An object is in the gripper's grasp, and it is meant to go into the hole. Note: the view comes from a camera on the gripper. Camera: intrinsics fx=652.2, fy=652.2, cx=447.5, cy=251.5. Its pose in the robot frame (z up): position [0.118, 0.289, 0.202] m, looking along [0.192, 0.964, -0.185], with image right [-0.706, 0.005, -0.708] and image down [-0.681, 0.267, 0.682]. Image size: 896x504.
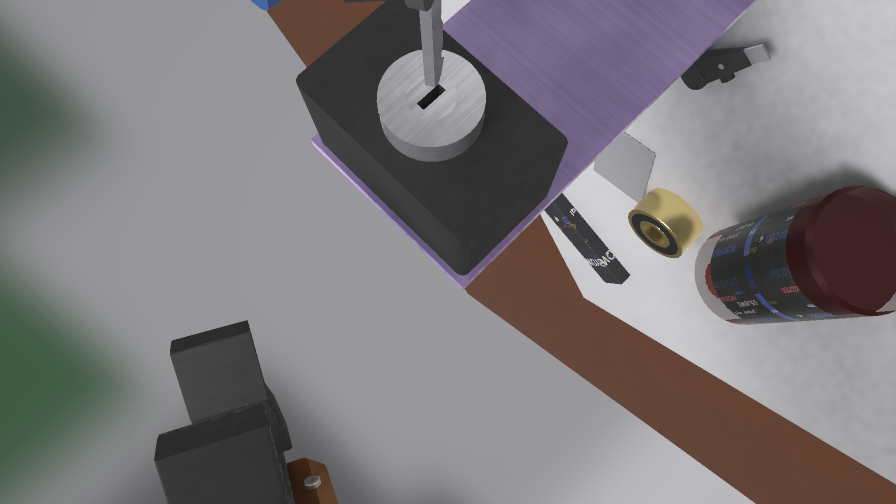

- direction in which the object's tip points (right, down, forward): [0.01, 0.27, 0.96]
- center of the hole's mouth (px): (431, 96)
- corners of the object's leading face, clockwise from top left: (431, 72), (441, 74), (438, 83), (428, 81)
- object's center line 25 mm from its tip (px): (431, 11)
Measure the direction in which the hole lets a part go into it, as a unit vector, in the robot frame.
[0.00, 1.00, 0.00]
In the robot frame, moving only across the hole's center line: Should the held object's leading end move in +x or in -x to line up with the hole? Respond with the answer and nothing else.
+x
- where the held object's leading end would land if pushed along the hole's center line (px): (437, 122)
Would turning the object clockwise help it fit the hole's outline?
Yes.
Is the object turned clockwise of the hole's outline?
No.
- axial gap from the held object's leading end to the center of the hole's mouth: 23.2 mm
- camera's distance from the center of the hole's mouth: 18.3 cm
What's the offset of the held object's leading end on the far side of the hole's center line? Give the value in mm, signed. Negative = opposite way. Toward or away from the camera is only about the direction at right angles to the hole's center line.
-7.8
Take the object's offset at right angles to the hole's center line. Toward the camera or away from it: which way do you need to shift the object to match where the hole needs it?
Away
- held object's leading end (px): (434, 77)
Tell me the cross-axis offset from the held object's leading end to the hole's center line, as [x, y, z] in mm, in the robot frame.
[6.6, 0.0, -4.4]
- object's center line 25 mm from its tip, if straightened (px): (431, 11)
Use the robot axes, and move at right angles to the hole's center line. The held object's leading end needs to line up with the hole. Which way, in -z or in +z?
-z
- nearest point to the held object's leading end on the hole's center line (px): (428, 48)
